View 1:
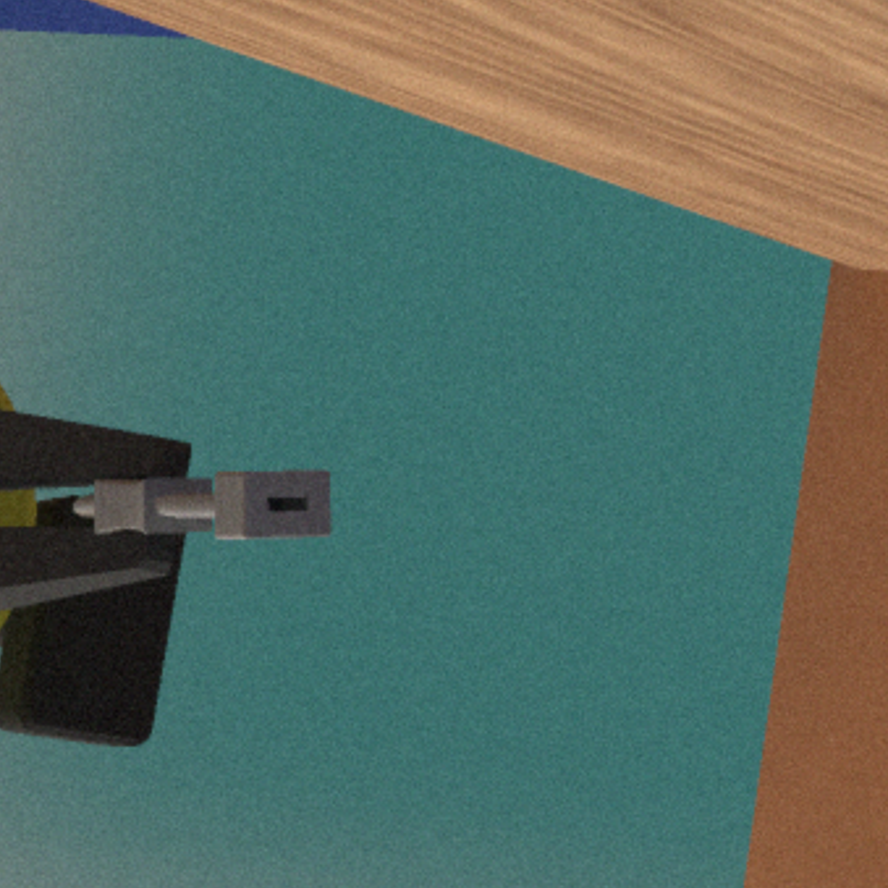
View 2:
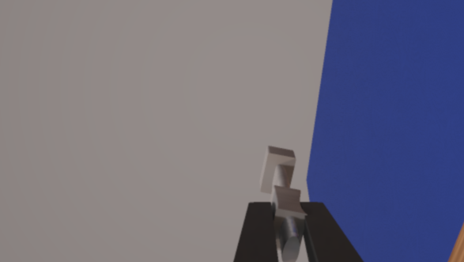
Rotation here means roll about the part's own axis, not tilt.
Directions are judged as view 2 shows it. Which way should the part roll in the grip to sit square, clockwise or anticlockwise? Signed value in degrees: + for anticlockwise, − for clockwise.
11
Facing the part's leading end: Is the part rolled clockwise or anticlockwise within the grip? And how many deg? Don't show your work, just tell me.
11 deg anticlockwise
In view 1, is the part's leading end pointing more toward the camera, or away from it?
Toward
